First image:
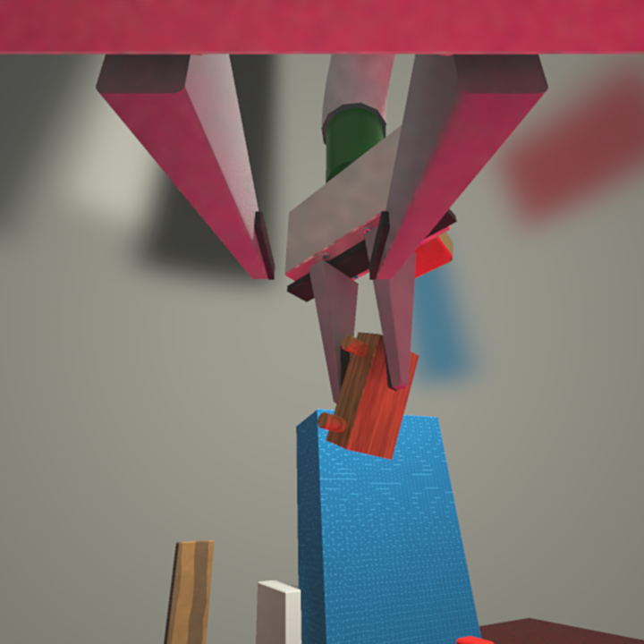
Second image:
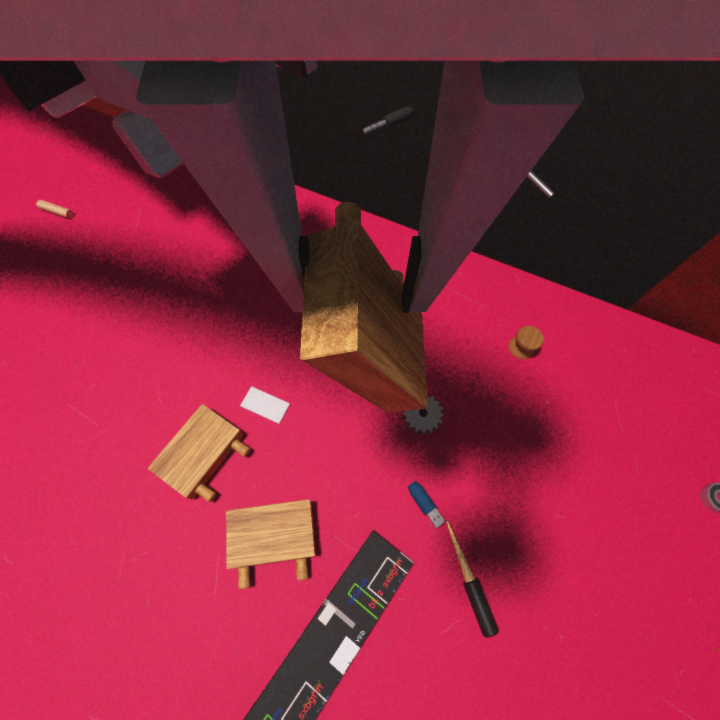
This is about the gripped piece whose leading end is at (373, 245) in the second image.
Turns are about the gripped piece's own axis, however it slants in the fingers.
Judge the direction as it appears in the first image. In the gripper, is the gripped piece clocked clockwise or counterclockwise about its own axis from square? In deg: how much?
24° clockwise
